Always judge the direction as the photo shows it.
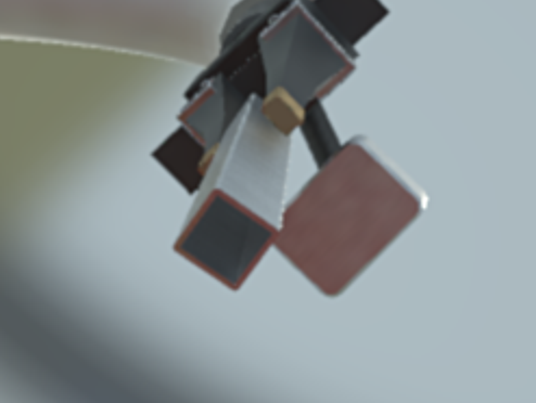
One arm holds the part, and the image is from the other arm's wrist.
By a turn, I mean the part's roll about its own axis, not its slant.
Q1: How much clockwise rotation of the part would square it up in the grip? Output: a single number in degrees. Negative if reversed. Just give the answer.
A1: 12

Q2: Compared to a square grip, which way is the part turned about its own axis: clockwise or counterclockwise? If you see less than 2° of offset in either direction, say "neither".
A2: counterclockwise

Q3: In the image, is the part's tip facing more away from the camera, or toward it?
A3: toward
